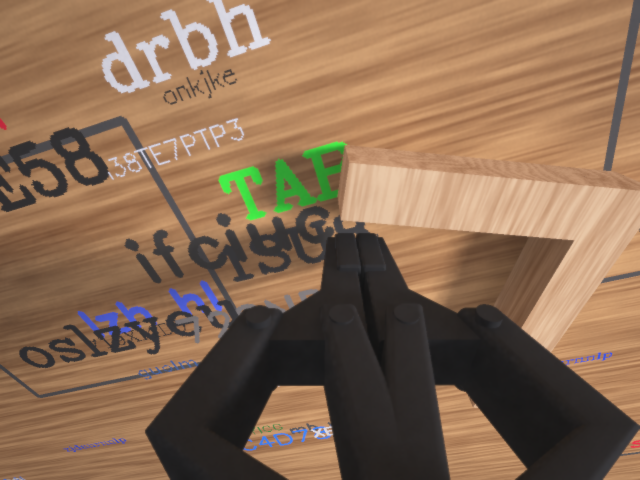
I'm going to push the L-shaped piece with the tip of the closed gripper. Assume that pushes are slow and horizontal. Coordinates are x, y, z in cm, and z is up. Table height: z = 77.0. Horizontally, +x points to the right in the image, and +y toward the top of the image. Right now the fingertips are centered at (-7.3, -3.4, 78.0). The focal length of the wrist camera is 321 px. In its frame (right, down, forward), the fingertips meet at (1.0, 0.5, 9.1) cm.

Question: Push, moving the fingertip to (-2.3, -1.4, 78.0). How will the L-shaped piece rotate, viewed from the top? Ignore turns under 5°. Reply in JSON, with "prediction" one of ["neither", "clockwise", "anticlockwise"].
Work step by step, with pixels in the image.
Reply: The push goes from (353, 257) to (558, 190).
In the image, it goes mostly right.
The center of mass is at (507, 267). Projected to the push's height, it's at (511, 273).
The push's line passes above the center of mass.
Pushing right, above the center of mass, turns it clockwise.
Answer: {"prediction": "clockwise"}

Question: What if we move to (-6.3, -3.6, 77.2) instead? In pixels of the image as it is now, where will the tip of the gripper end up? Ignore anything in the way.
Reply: (385, 246)

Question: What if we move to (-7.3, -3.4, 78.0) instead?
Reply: (353, 256)

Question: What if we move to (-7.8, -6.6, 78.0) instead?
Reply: (334, 335)
